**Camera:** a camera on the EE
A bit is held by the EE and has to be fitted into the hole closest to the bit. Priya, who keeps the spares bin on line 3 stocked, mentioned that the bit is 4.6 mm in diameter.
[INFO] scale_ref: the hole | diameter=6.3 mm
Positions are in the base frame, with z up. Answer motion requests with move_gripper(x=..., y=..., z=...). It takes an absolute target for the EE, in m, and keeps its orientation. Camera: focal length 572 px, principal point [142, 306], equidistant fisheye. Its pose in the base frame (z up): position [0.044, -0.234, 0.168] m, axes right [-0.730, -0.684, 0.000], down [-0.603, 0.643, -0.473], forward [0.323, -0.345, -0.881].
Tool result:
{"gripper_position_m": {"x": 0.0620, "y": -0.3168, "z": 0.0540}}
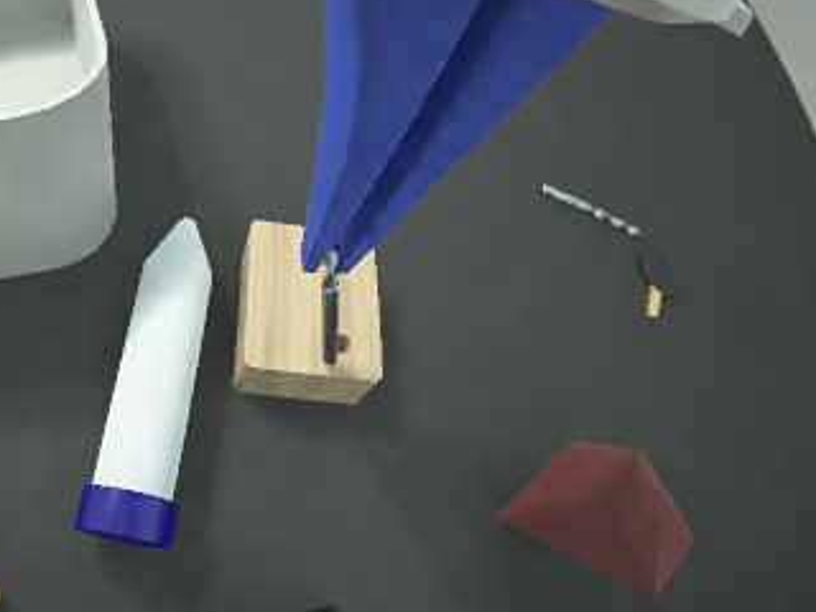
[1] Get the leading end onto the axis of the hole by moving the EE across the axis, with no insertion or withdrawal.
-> move_gripper(x=0.0625, y=-0.3249, z=0.0540)
